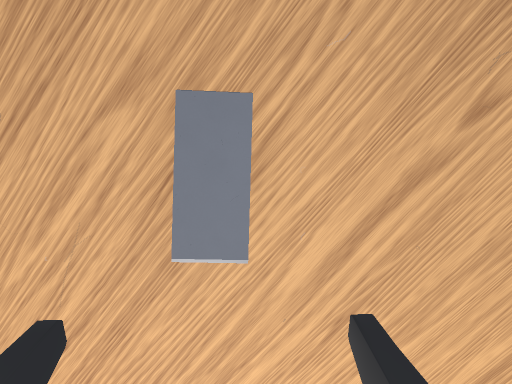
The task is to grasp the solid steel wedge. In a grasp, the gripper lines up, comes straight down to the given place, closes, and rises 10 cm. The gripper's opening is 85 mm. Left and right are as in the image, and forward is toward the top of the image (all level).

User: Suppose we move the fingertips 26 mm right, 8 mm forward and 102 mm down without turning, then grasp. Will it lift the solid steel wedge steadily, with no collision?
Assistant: No.
